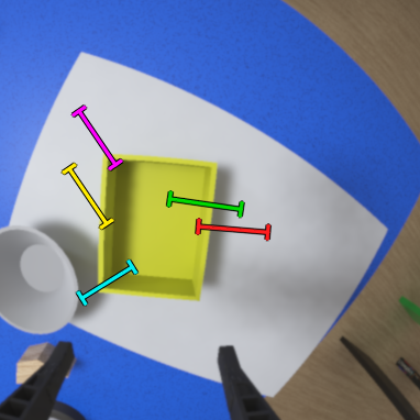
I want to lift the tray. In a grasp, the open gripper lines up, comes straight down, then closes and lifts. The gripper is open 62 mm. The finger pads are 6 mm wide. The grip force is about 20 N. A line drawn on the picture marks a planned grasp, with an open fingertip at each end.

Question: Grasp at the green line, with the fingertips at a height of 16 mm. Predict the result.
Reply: It's held firmly, and lifts cleanly.
